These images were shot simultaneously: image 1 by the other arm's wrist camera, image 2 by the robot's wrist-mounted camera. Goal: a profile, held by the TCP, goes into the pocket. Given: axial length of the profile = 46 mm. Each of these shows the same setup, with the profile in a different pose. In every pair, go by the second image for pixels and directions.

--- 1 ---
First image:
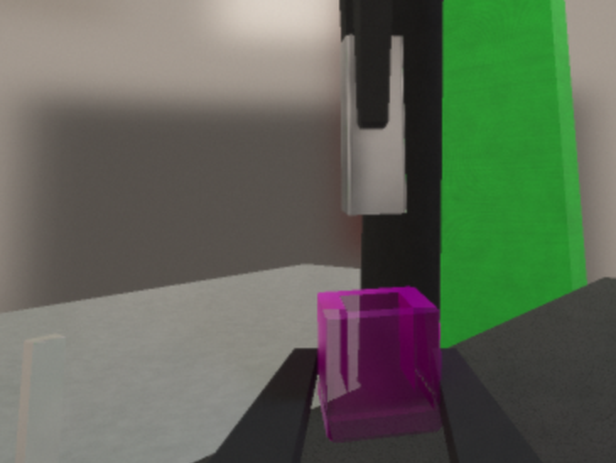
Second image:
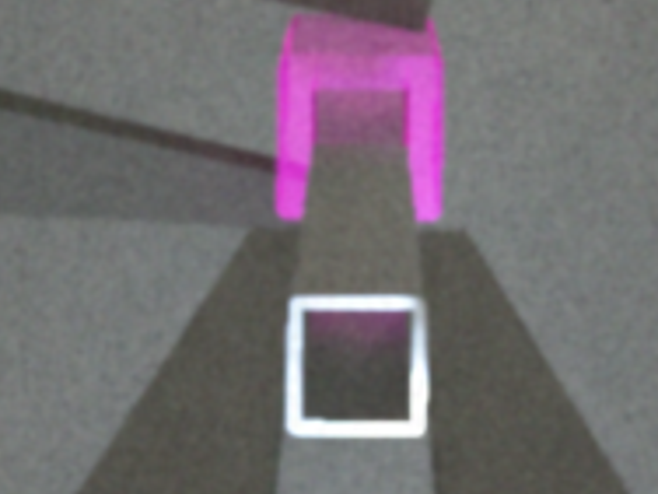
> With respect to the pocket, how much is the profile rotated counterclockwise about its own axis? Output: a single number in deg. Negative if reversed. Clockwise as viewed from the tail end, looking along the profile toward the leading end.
0

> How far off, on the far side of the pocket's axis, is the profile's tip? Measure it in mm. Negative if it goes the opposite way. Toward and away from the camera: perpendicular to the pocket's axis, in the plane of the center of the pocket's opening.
0

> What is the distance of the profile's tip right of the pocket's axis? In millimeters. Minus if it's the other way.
0

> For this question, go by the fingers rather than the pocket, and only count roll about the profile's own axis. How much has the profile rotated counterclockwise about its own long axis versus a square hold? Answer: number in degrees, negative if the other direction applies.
0

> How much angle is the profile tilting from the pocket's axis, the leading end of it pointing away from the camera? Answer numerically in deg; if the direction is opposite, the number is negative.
0
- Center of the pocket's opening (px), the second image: [360, 137]

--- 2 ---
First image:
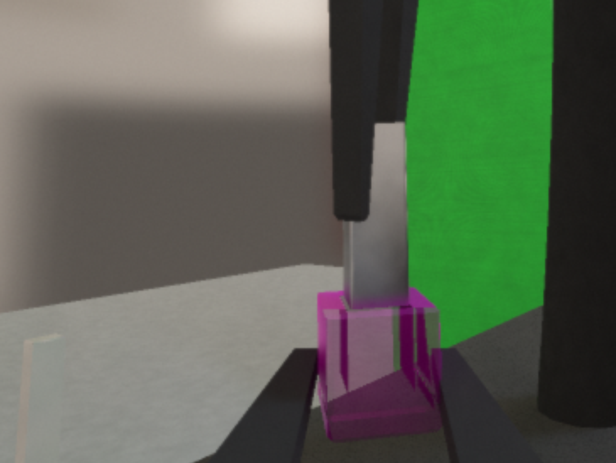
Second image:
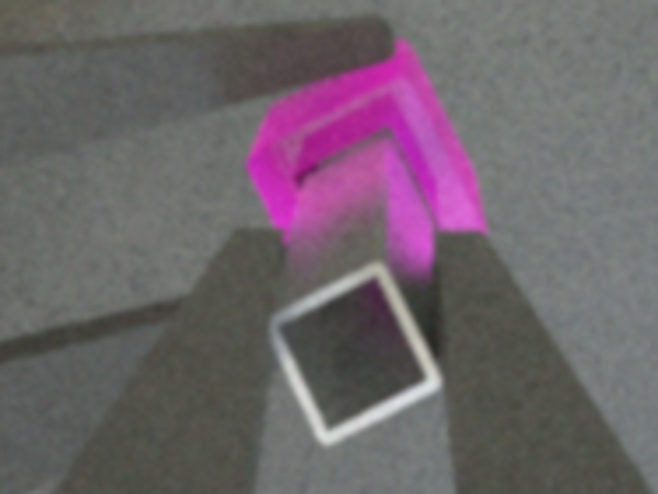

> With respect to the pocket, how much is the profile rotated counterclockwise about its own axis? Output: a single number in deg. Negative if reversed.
0

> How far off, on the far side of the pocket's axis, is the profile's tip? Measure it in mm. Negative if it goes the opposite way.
0

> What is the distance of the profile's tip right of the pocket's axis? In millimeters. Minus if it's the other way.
0

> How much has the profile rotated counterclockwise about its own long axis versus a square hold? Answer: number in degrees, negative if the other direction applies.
28

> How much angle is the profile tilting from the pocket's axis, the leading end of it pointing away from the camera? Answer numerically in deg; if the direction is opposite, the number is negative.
0
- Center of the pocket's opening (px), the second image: [366, 201]

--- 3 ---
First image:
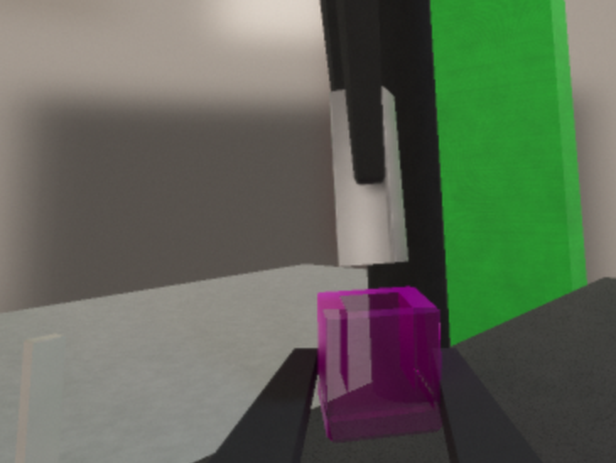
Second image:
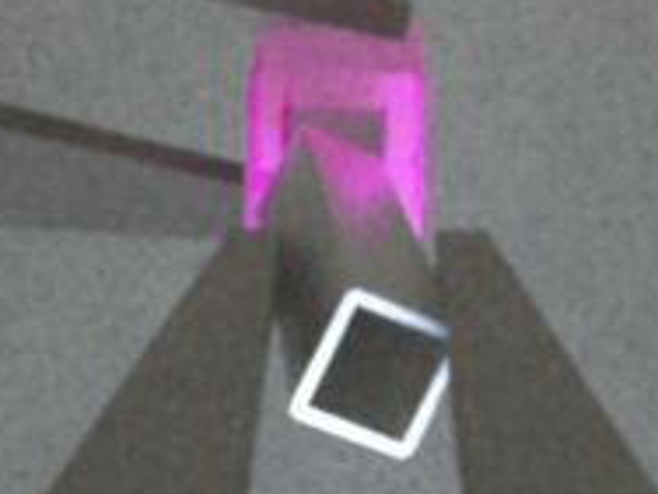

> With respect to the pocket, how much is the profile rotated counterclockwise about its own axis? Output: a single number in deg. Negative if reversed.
-27

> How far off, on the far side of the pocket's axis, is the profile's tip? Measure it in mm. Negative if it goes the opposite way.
0

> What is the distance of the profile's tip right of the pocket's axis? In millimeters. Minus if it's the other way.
-2

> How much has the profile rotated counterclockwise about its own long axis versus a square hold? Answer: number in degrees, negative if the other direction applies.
-27

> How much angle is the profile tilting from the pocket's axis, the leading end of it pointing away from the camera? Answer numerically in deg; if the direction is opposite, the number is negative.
2
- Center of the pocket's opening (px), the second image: [333, 158]

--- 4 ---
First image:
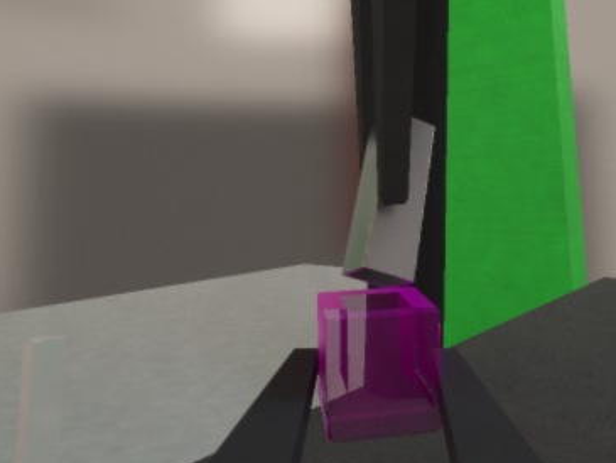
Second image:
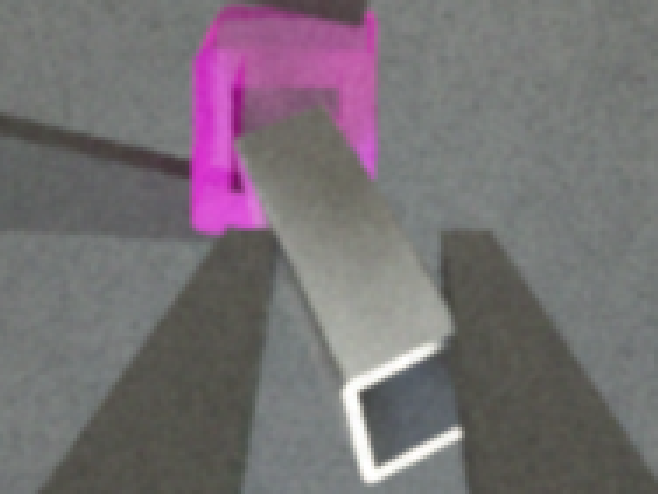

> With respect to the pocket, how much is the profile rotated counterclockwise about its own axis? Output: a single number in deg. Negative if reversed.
14

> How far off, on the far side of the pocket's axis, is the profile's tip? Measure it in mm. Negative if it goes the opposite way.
1

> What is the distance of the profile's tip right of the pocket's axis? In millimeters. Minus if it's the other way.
2

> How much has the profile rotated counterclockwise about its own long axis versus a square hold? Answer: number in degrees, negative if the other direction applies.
11

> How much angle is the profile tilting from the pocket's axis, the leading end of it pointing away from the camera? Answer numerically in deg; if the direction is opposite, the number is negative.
-12
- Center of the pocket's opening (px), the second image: [284, 141]

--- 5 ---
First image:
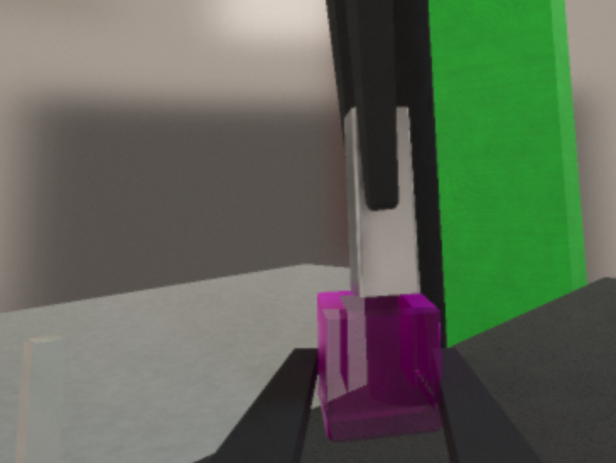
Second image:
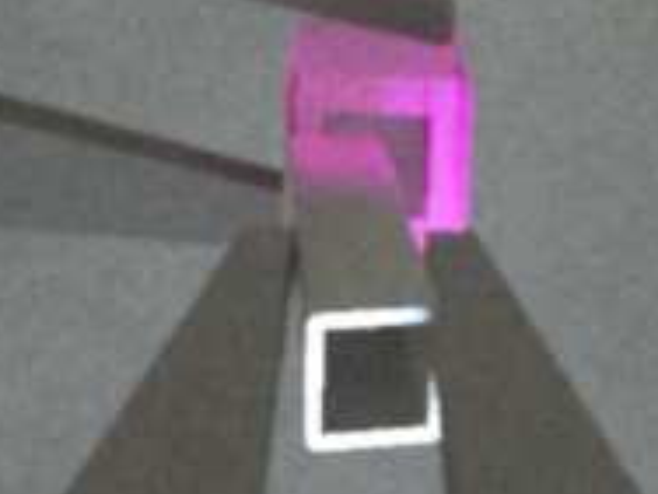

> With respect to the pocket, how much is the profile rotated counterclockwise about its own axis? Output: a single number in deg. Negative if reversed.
1

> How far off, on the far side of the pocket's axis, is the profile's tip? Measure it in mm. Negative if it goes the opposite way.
1

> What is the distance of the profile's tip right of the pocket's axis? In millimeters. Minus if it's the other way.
-6

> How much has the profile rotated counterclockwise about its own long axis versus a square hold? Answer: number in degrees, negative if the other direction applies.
0

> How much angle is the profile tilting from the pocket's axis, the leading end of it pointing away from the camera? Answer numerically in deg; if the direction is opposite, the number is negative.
0
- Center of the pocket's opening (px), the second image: [376, 166]

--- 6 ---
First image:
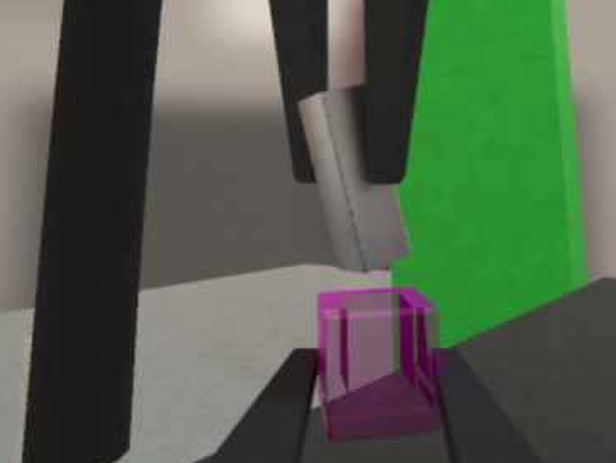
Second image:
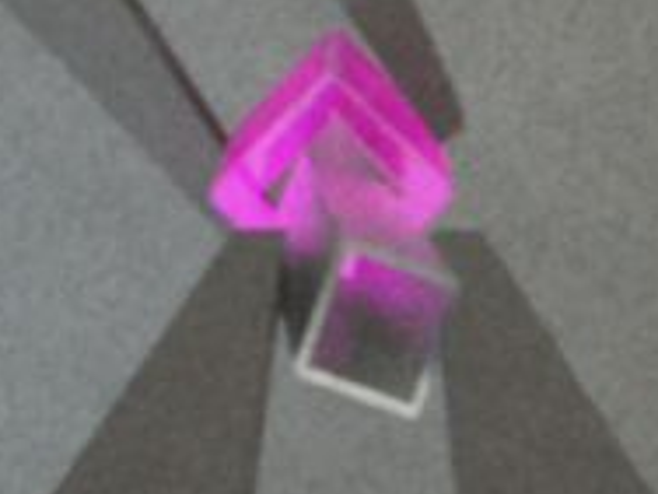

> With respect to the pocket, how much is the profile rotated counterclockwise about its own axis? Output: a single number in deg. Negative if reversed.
22

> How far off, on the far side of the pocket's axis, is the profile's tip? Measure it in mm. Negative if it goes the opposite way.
0

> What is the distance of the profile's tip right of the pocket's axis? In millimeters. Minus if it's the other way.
0

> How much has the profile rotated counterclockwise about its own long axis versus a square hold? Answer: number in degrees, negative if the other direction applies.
-21

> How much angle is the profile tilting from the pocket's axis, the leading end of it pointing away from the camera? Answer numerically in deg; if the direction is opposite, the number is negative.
10
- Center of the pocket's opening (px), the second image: [331, 192]
